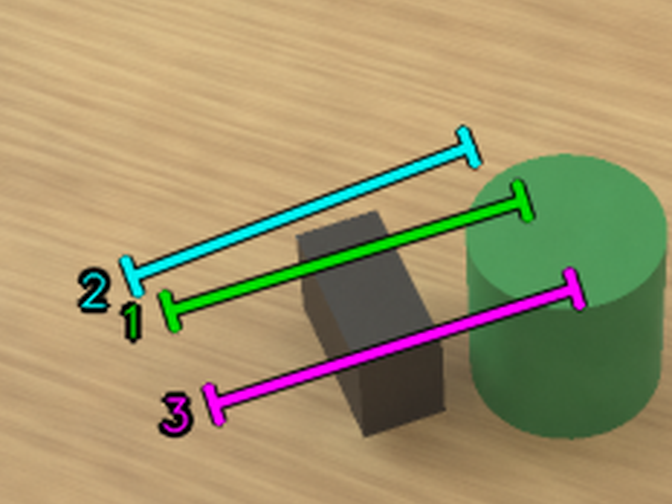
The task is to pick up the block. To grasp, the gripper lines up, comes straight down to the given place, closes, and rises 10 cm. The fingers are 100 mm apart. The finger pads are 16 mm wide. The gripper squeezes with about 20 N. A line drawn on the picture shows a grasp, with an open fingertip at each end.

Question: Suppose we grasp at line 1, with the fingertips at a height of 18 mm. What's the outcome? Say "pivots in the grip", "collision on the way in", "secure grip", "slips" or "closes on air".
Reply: secure grip
